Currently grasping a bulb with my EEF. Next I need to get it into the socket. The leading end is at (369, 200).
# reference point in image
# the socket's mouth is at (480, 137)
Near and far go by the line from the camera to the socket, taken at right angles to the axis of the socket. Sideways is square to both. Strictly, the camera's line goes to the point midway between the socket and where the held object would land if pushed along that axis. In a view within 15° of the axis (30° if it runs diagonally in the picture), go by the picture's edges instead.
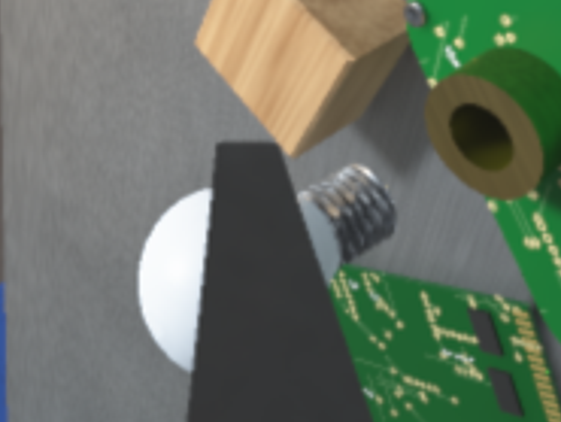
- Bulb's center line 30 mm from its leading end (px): (208, 292)
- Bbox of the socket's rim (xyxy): [449, 103, 513, 171]
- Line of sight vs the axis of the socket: 45°
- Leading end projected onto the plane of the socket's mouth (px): (478, 120)

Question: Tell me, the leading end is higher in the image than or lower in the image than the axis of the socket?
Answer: Higher

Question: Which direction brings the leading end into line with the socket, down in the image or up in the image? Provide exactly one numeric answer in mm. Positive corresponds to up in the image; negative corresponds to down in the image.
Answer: -2.3

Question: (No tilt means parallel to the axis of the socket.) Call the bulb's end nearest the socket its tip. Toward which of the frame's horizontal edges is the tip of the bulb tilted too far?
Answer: Toward the bottom edge

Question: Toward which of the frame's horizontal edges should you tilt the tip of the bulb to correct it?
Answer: Toward the top edge

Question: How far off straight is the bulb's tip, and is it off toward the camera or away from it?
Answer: 3°, toward the camera

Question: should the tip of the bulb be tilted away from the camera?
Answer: yes
